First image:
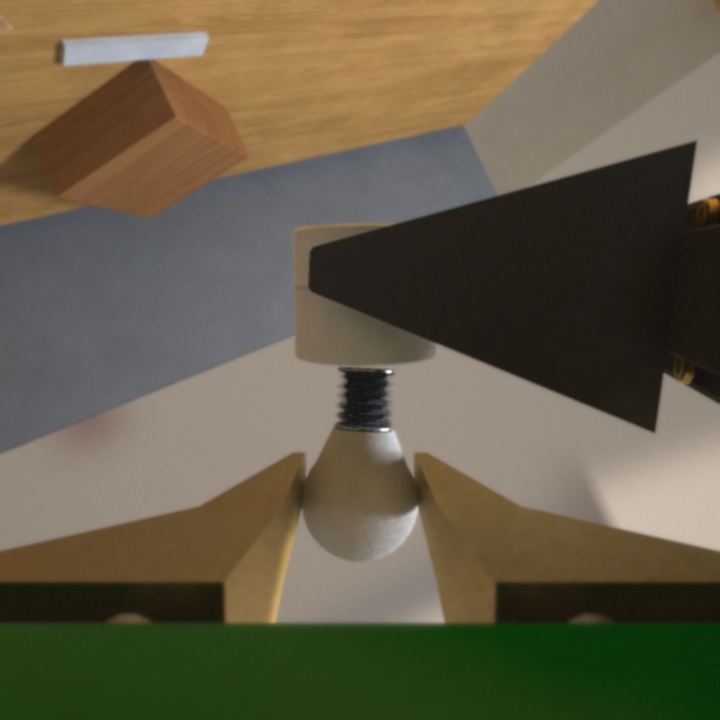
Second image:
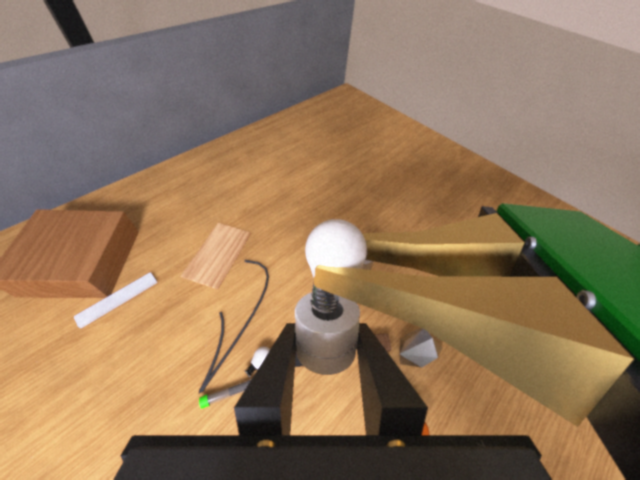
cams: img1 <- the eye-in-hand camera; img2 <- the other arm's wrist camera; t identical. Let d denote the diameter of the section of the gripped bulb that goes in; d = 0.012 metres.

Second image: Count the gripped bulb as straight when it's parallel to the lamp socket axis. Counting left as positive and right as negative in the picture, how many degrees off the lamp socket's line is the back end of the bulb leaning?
-9°

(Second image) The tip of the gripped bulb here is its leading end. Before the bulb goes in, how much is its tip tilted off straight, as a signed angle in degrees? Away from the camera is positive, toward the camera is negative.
-2°

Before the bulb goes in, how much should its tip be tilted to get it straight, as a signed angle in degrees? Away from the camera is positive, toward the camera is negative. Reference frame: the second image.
+2°

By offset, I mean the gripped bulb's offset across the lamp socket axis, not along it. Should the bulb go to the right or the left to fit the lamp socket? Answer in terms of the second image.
It should go to the right.
